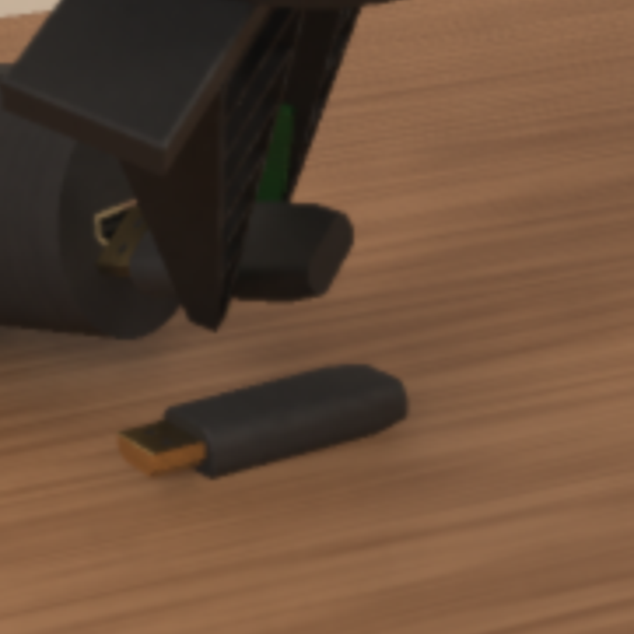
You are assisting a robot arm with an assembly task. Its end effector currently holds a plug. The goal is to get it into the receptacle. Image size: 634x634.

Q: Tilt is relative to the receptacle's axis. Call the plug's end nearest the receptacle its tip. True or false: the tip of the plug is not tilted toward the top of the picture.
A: True

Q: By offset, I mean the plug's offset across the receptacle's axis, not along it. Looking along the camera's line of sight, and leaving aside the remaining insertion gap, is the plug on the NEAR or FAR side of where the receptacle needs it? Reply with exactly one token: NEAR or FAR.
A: NEAR

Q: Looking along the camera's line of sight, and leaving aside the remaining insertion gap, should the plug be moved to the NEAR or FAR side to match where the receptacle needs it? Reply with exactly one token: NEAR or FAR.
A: FAR

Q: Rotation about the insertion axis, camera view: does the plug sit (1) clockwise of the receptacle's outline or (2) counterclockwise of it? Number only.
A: 2

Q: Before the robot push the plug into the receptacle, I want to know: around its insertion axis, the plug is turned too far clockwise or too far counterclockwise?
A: Too far counterclockwise

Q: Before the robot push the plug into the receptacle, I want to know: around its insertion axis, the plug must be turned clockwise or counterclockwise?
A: Clockwise

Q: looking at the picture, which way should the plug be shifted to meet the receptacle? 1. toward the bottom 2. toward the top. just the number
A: 2
